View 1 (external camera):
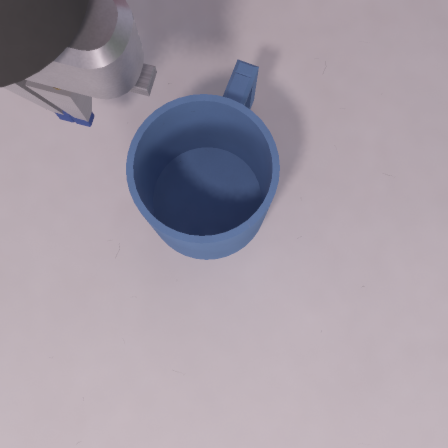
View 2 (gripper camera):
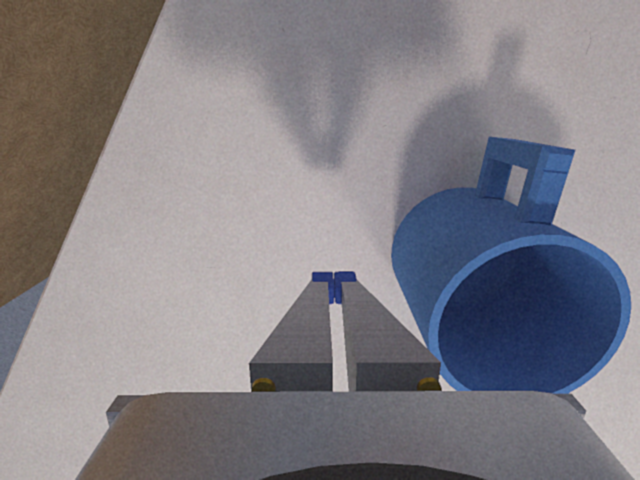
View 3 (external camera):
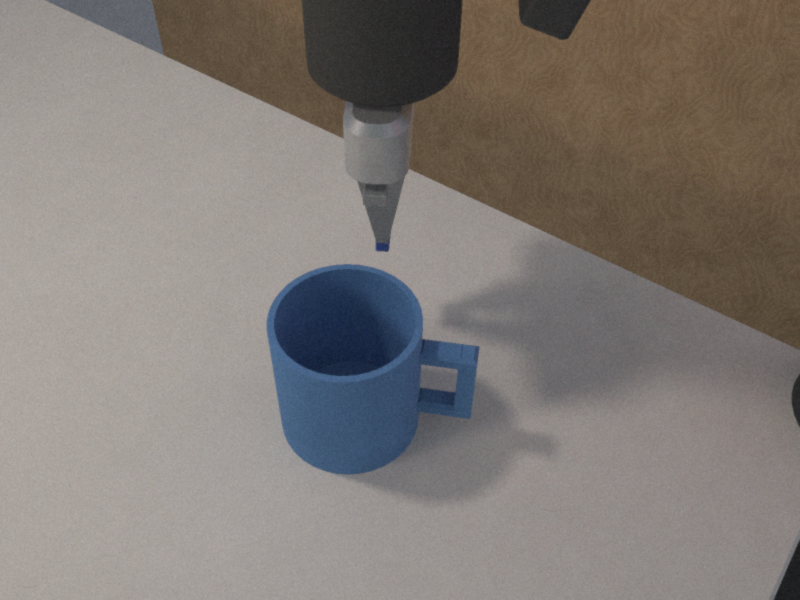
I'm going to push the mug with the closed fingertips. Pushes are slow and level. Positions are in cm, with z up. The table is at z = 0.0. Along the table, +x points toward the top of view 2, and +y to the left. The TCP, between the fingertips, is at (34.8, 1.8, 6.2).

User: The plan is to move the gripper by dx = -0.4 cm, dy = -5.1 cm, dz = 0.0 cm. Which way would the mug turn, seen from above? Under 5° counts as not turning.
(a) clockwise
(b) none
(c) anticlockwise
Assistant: b
